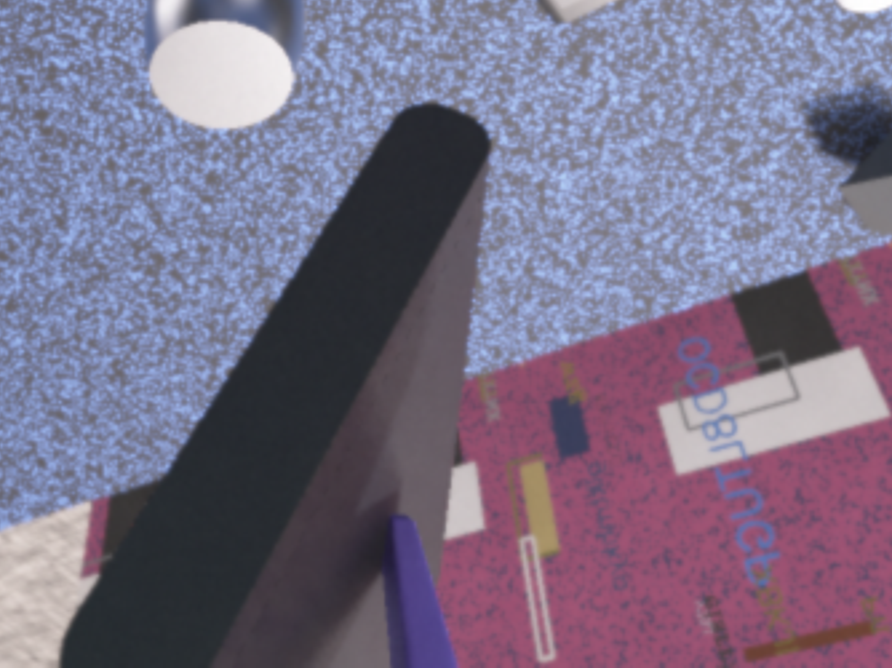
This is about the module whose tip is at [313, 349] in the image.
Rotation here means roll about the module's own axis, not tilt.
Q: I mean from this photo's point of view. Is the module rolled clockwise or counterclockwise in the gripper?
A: clockwise
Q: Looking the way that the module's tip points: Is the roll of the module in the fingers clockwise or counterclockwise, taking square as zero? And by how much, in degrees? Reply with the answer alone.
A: counterclockwise, 31°
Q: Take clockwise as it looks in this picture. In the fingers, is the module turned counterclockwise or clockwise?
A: clockwise
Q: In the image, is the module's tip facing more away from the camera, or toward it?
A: toward
